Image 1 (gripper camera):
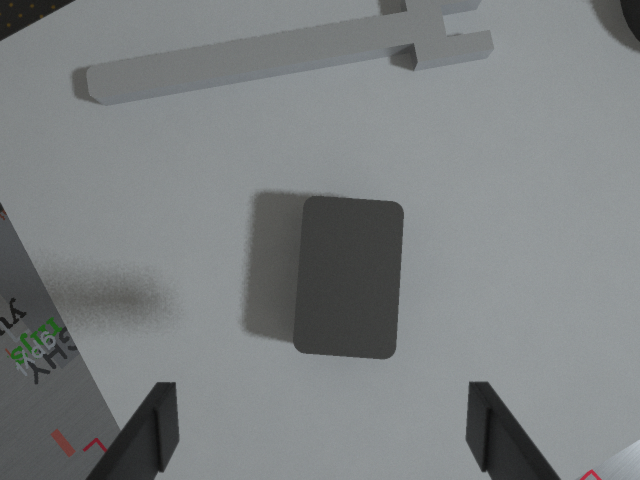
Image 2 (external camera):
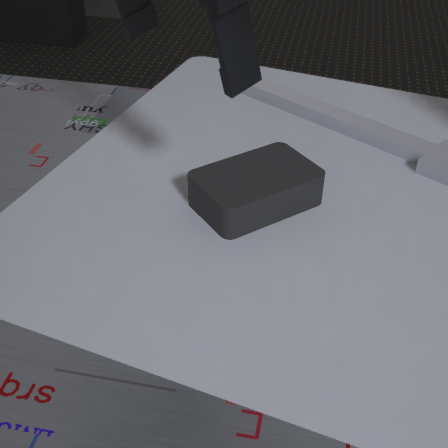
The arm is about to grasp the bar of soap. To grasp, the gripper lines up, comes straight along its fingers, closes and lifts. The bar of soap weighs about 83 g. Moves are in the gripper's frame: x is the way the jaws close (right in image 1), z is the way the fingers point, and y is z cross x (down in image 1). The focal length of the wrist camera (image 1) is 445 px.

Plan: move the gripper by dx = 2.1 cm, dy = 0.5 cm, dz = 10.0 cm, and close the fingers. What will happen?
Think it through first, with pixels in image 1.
Open fingertips: (275, 317) and (445, 316)
Their height above the table: 1.2 cm
Way in: clear.
The fingers overlap it by 1.5 cm from their tips.
Width at the pads: 5.2 cm
Once gripped, the pads press on it head-on.
Weight: about 83 g
Center of mass: (347, 276)
The pads can hold that.
Answer: It's held firmly, and lifts cleanly.

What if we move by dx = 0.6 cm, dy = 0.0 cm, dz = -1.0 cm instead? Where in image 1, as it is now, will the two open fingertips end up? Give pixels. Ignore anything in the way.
(188, 430) and (499, 429)

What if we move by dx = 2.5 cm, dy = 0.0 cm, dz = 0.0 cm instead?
(256, 411) and (545, 410)

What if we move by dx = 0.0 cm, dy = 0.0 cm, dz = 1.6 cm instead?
(192, 386) and (452, 386)

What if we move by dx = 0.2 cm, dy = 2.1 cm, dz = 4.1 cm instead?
(217, 402) and (436, 402)
